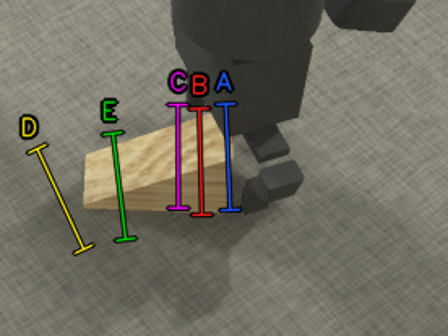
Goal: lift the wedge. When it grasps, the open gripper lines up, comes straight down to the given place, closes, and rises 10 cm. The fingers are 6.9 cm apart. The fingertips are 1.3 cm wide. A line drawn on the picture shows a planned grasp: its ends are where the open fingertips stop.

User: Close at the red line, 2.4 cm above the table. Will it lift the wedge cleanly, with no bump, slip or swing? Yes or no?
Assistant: Yes
